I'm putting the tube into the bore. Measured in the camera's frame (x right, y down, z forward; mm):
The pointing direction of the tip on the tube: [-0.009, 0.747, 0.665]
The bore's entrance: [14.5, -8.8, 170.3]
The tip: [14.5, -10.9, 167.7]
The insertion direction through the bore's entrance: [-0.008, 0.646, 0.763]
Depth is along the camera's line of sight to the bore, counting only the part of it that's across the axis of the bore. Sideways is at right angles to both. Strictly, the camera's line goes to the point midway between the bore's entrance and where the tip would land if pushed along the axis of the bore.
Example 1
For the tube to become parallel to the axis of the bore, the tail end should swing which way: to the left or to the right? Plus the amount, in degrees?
1° right
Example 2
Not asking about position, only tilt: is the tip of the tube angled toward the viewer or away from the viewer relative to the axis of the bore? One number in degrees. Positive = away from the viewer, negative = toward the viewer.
-8
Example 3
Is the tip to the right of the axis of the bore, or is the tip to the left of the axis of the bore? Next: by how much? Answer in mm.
0 mm
